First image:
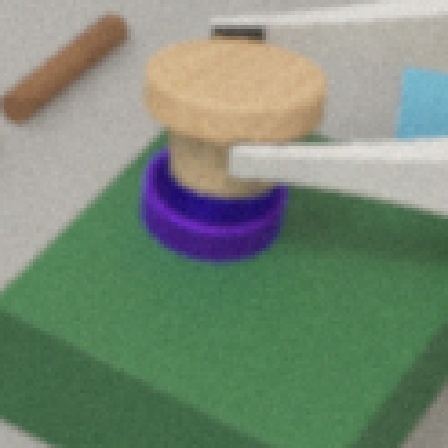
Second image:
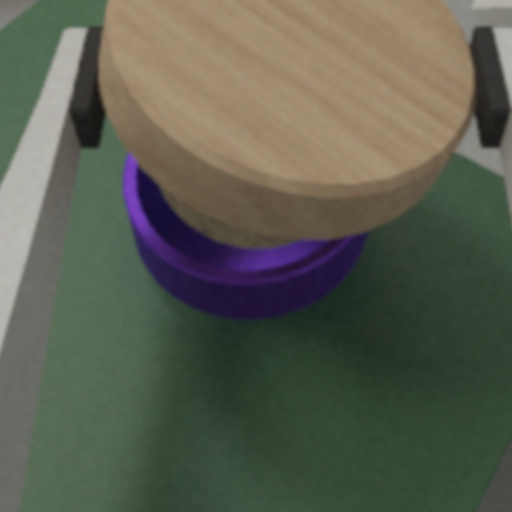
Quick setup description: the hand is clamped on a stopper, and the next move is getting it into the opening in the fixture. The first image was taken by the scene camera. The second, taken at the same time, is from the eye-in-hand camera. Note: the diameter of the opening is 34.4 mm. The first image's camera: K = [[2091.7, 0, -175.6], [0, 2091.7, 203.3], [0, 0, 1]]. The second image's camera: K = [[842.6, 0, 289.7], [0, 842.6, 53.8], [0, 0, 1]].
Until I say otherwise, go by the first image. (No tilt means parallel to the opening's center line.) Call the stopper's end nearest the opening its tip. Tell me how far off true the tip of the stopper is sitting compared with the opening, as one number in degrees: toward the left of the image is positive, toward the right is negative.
-3°
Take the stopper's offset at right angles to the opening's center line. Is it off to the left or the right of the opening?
right
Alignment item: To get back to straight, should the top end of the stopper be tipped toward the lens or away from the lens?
The top end should be tipped 14° toward the lens.
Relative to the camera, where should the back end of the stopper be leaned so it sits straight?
Toward the camera
